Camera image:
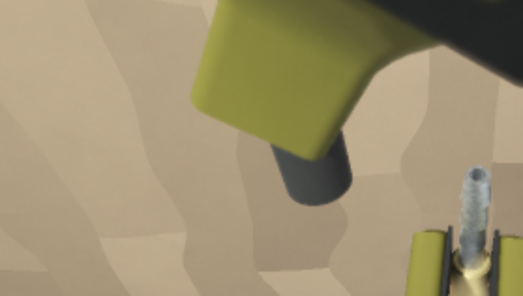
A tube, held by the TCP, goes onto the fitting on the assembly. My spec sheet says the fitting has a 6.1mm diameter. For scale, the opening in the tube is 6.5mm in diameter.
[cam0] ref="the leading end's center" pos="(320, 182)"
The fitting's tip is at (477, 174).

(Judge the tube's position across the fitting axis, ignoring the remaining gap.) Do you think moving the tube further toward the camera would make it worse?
Yes

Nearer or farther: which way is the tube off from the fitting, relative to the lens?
Nearer

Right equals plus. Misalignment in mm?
-28.1 mm

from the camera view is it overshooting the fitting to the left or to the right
to the left

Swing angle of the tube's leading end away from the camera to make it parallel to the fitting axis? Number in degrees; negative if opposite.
3
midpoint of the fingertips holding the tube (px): (286, 76)
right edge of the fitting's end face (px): (489, 173)
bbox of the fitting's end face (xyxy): [464, 165, 490, 184]
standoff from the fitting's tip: 5.1 mm
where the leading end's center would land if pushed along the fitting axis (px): (324, 200)
